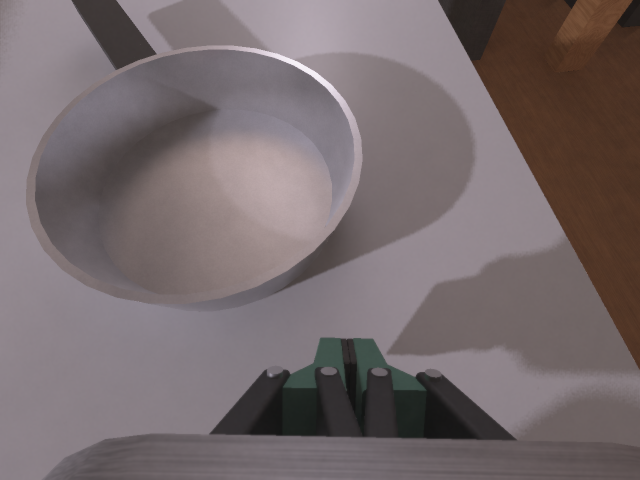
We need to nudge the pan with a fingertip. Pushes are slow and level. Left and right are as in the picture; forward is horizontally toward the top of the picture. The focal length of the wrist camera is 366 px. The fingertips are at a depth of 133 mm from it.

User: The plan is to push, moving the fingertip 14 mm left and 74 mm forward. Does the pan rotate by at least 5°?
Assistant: Yes
